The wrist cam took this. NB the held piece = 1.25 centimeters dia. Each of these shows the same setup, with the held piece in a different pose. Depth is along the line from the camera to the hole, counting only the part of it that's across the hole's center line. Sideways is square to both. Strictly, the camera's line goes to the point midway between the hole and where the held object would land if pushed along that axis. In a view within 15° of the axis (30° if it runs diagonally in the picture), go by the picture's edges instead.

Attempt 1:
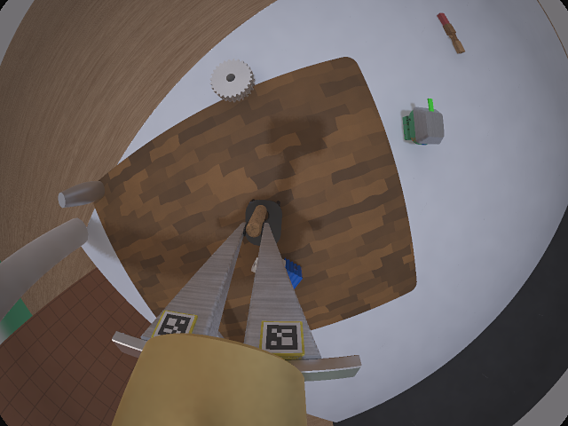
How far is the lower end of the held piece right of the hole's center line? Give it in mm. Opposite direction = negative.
-2.5

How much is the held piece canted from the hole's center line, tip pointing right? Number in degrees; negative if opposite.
-1.2

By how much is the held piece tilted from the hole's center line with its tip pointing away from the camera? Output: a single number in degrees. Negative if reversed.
-0.2

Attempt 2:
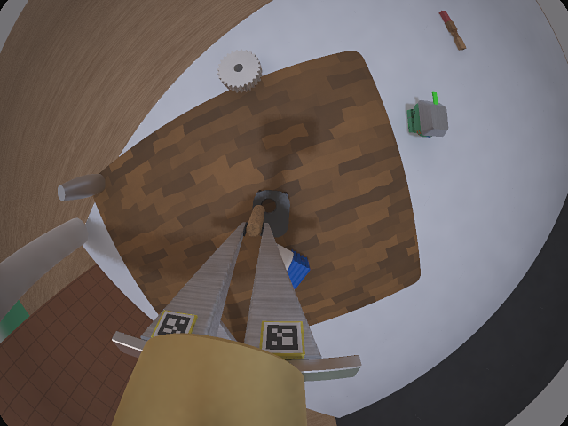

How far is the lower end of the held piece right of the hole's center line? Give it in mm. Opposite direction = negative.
-10.4

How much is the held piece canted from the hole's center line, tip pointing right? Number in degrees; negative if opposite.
-2.2

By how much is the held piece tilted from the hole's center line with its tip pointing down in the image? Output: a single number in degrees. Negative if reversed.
0.0

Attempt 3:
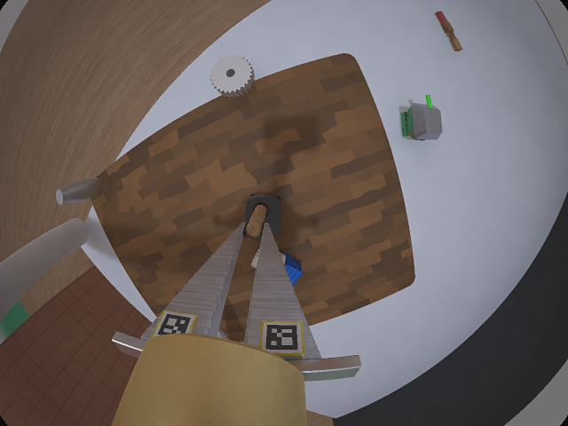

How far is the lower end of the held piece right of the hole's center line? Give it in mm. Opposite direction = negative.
-0.4

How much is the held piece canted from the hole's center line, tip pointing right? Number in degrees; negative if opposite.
-0.2

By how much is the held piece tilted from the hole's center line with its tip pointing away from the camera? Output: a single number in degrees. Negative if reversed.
0.0

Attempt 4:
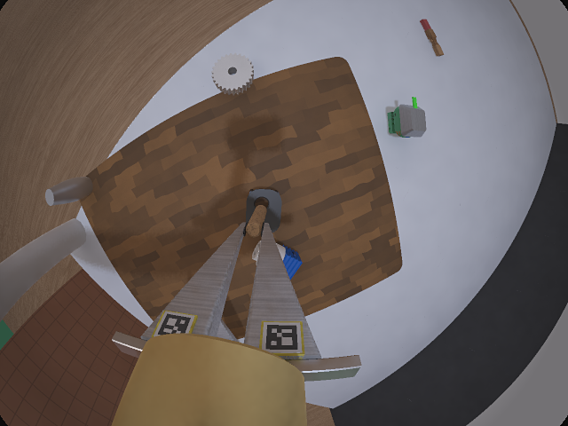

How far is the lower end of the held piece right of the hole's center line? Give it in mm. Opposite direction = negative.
-1.3

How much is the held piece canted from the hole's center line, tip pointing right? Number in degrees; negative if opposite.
7.2

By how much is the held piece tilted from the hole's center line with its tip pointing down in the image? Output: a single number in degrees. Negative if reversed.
0.3

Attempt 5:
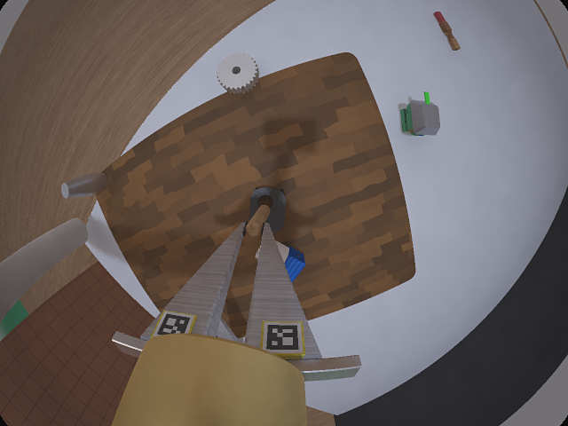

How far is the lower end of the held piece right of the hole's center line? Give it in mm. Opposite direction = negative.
-0.3

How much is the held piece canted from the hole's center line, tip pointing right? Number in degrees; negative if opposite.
4.0

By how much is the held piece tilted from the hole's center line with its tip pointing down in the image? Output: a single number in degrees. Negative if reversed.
-0.2

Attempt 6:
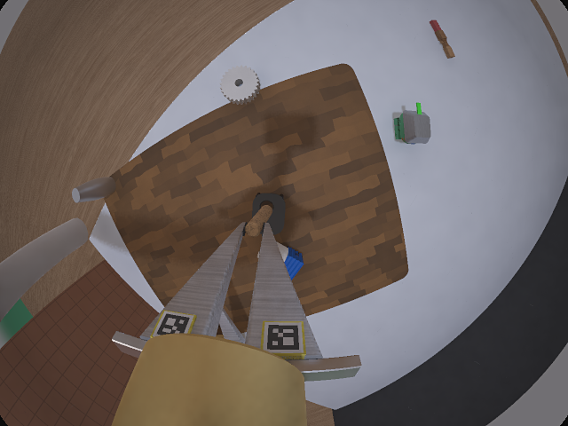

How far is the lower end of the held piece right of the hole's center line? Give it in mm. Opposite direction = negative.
2.4

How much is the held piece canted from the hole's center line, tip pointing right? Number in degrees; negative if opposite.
6.6

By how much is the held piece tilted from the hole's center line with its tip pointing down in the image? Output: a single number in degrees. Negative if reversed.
0.5

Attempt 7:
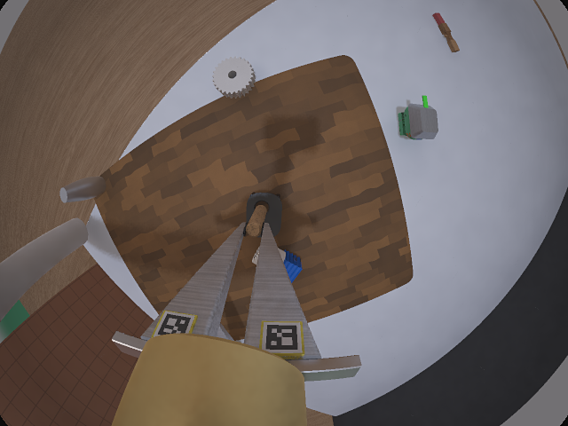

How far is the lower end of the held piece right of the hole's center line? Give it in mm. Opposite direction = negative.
0.0

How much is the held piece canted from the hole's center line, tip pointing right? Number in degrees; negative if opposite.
0.0

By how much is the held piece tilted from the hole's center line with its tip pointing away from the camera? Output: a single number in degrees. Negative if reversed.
0.0

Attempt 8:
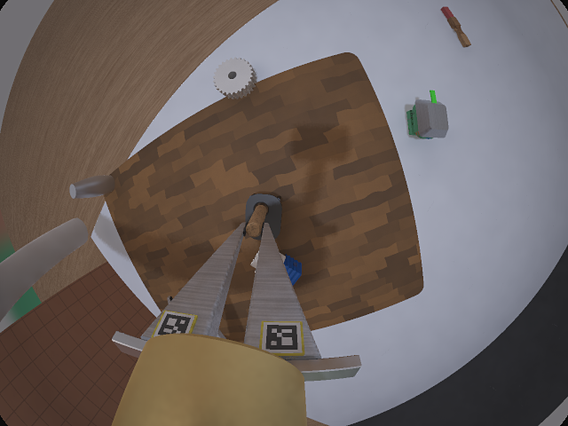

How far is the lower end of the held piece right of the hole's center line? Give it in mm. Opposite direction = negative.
0.7

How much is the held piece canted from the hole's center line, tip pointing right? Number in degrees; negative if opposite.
-5.8

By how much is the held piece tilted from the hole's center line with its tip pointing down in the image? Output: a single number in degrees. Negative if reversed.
-1.7
